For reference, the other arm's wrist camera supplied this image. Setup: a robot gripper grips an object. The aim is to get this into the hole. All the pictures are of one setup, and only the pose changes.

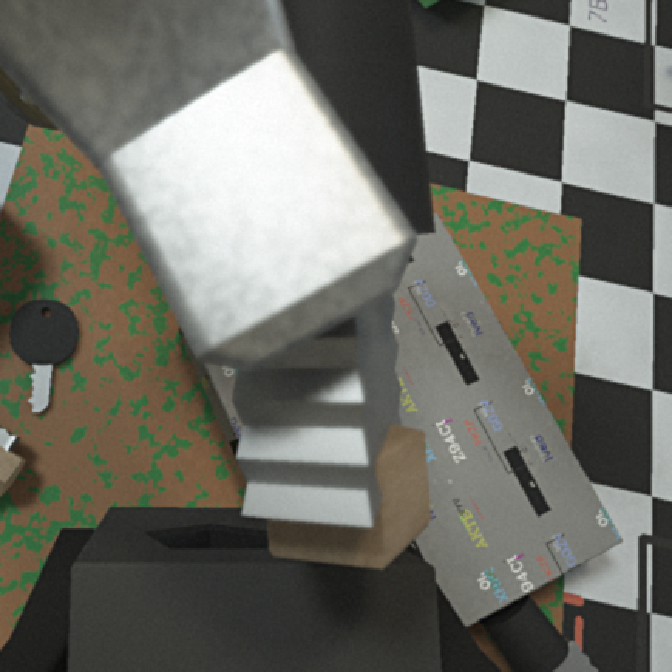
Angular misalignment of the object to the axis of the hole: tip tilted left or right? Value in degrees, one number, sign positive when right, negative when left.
4

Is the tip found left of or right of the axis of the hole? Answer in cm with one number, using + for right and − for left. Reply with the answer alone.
1.45

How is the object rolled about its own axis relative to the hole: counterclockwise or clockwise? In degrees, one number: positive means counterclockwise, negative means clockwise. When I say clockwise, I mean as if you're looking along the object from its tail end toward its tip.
-26
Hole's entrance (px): x=214, y=536
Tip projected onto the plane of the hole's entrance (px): x=343, y=604
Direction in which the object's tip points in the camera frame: [0.09, 0.99, 0.06]

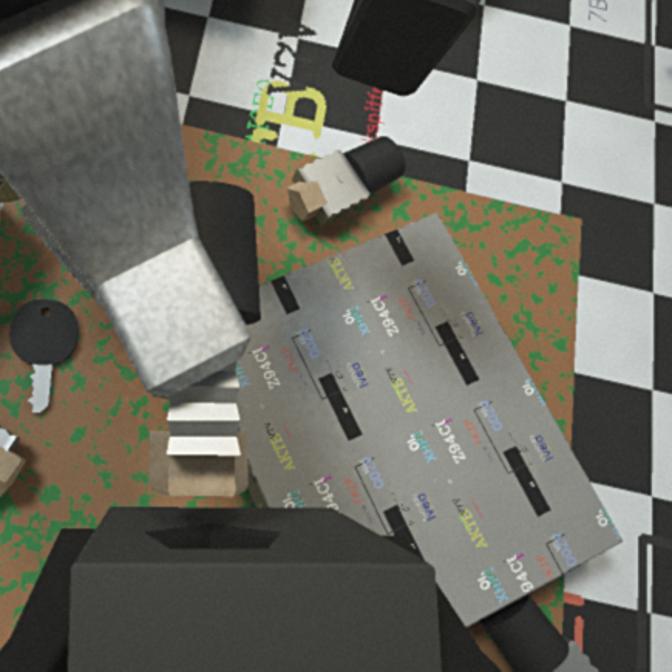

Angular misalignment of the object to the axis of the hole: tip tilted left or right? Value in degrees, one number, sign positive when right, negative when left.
0

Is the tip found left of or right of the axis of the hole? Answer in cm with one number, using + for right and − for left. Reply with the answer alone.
-0.22

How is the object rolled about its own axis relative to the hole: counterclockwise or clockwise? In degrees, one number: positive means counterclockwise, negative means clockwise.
0
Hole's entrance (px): x=214, y=536
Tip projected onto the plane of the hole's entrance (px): x=199, y=528
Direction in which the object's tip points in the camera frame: [-0.01, 0.98, -0.19]

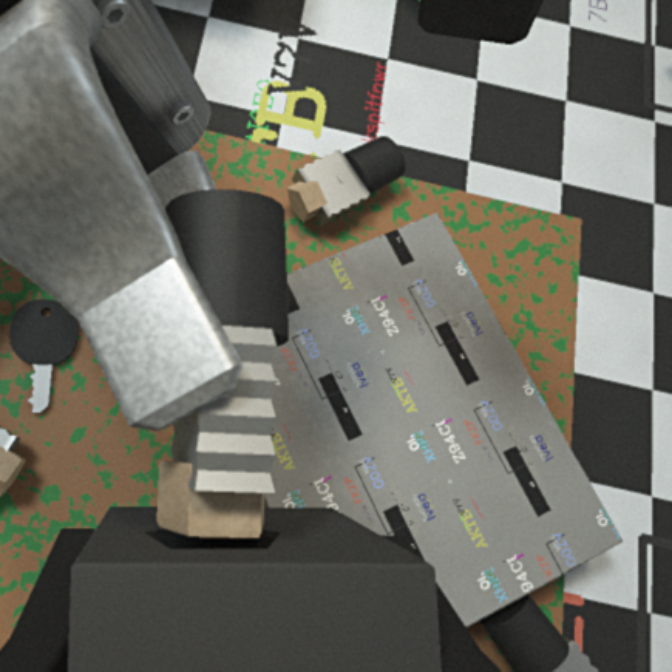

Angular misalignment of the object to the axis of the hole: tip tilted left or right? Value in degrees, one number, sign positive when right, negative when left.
-2

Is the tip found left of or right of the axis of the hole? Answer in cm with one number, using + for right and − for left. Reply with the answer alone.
0.00

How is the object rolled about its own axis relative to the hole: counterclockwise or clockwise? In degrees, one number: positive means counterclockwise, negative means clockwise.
7
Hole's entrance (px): x=214, y=536
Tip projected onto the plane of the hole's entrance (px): x=214, y=539
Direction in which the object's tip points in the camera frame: [-0.04, 0.97, -0.22]

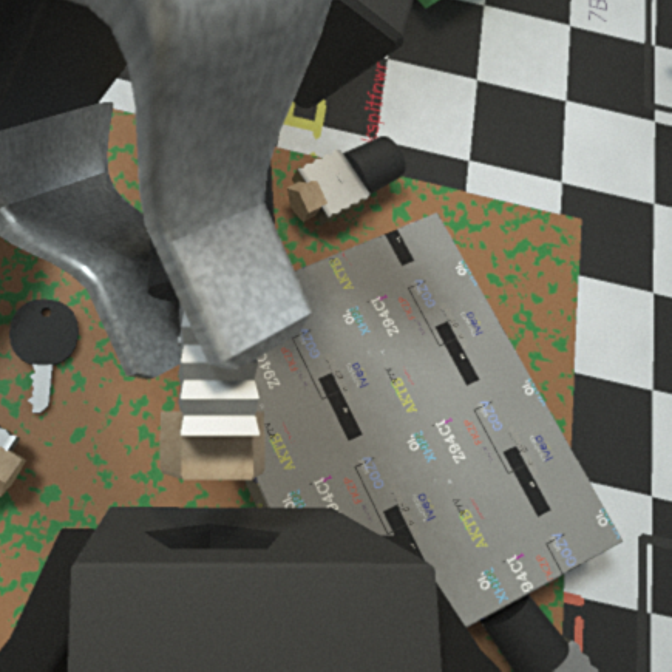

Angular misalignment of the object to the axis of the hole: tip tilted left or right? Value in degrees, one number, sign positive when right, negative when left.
0

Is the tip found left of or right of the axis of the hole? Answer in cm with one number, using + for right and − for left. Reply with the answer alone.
0.00

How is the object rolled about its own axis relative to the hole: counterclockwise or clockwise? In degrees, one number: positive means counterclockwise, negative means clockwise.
0
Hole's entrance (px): x=214, y=536
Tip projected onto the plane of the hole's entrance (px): x=214, y=536
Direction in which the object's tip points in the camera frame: [0.00, 0.99, -0.17]

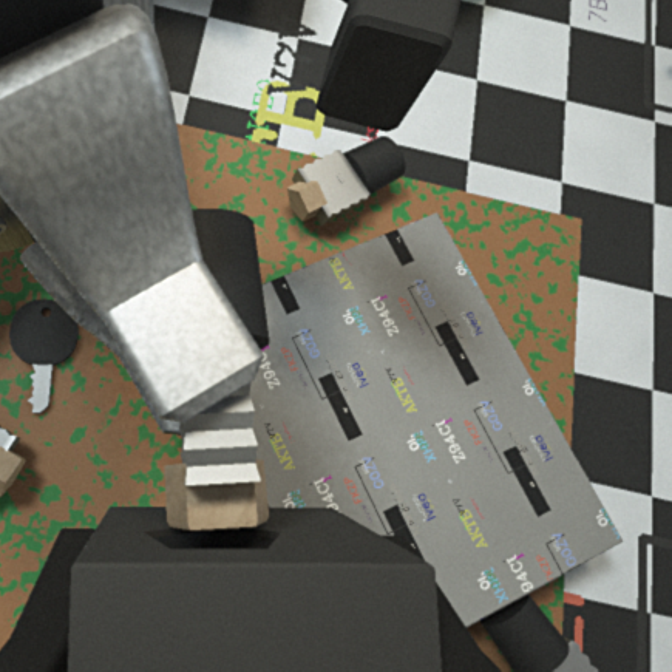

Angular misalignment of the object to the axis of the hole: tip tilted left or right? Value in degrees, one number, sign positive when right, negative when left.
4

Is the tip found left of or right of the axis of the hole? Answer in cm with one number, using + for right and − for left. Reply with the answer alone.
0.08

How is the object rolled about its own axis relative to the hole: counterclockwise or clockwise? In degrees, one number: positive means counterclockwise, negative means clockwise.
0
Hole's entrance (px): x=214, y=536
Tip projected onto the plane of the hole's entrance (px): x=219, y=531
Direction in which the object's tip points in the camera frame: [0.06, 0.96, -0.27]

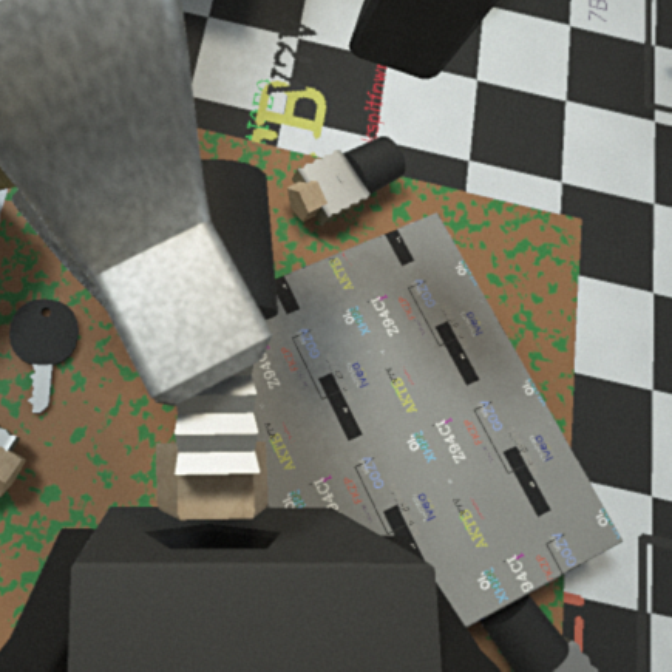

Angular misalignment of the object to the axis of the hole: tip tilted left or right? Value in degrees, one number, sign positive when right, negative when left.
1

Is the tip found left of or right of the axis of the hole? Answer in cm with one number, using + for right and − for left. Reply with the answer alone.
0.00

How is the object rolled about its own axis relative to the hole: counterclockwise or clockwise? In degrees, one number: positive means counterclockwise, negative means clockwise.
-1
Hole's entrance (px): x=214, y=536
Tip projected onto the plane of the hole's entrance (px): x=213, y=542
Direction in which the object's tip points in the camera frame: [0.02, 0.98, -0.18]

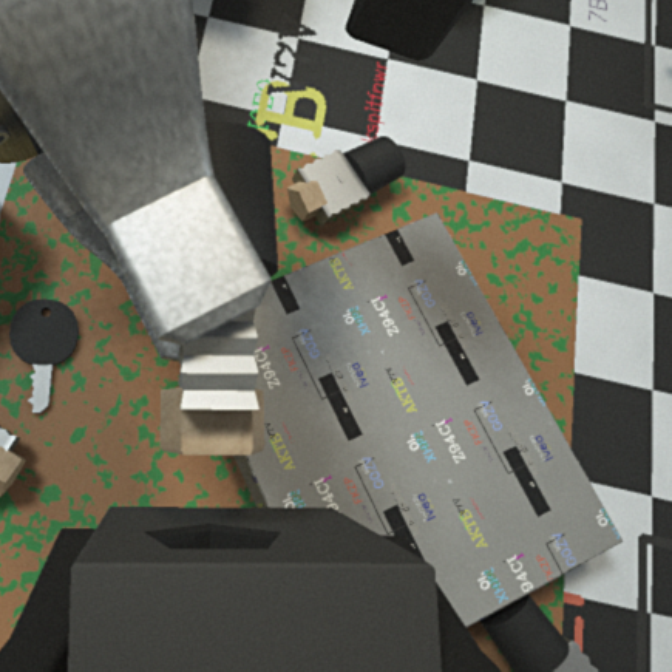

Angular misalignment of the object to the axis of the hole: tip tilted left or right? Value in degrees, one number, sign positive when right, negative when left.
0

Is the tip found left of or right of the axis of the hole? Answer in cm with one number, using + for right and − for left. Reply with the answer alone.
0.00

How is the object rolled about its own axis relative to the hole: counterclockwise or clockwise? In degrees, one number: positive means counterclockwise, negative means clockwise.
0
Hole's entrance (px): x=214, y=536
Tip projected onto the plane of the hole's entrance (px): x=214, y=536
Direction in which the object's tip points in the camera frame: [0.00, 0.98, -0.17]

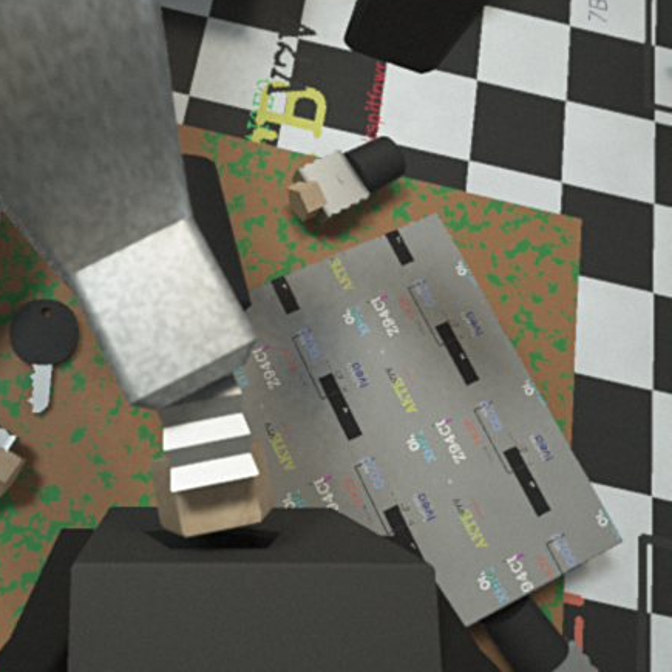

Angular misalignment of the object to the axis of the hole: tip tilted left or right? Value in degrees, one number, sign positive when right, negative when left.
11

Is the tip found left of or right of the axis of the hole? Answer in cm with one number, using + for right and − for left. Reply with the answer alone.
0.09

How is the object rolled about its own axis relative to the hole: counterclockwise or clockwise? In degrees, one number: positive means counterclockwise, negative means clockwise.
-1
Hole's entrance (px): x=214, y=536
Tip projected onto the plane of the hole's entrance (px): x=220, y=549
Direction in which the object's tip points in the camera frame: [0.19, 0.97, -0.17]
